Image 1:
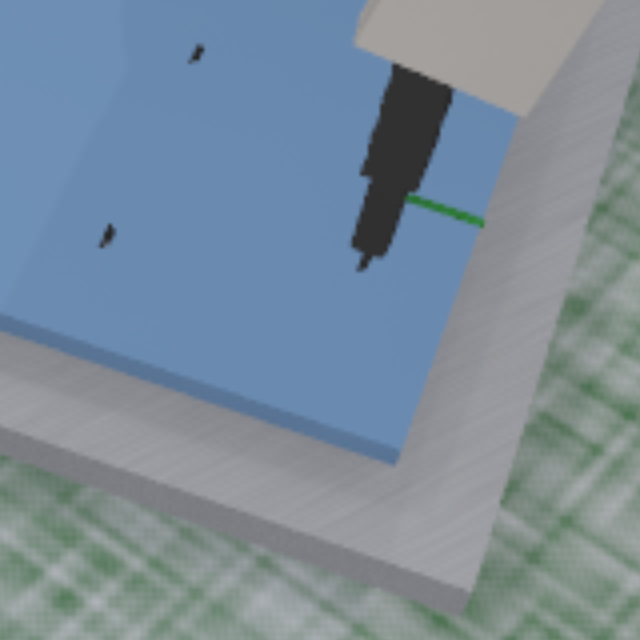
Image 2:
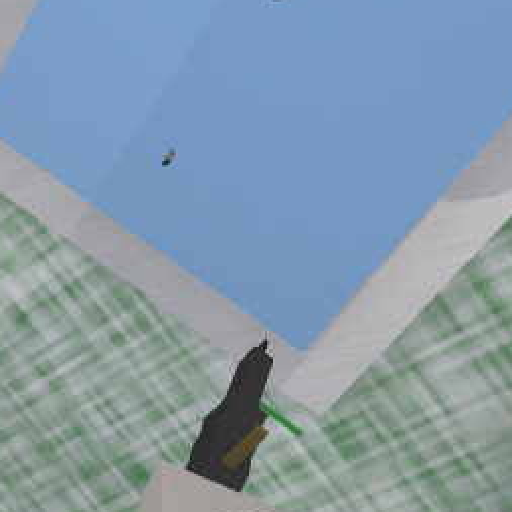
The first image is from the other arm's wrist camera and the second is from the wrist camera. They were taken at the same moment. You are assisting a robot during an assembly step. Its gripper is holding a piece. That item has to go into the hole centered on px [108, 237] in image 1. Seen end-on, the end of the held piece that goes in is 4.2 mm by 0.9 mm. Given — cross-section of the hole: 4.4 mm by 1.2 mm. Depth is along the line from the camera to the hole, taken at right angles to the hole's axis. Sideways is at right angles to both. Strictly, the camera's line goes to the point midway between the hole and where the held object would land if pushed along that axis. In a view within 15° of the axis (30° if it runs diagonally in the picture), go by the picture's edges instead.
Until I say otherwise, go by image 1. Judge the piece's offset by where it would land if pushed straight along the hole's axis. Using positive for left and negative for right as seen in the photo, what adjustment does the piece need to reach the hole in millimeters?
+30 mm
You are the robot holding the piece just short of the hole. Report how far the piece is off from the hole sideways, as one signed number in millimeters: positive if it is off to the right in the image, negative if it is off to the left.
+30 mm
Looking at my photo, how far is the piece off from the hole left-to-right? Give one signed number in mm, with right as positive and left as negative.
+30 mm
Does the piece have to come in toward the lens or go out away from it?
out
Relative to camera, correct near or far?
Far
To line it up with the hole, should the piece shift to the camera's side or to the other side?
the other side
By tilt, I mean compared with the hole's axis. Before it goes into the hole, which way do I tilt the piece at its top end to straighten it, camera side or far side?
Far side
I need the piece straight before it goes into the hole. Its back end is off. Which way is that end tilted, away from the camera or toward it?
Toward the camera.
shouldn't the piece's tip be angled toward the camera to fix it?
yes
